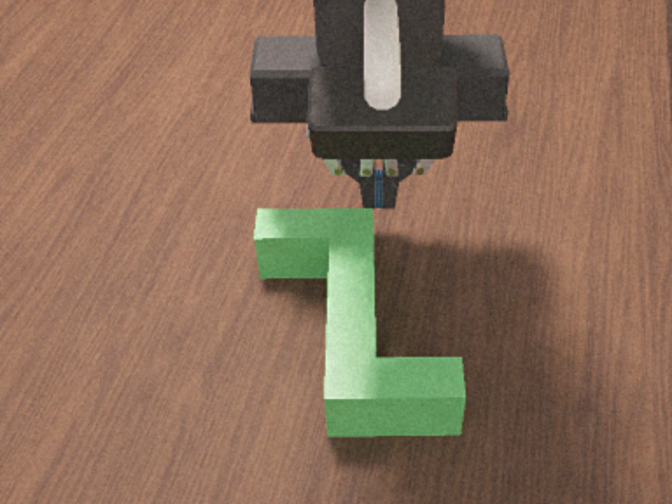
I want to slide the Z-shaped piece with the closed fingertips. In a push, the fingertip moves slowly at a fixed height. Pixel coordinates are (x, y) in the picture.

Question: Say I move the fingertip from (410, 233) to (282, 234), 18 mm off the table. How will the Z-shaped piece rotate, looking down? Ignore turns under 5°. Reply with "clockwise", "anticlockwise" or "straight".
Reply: anticlockwise
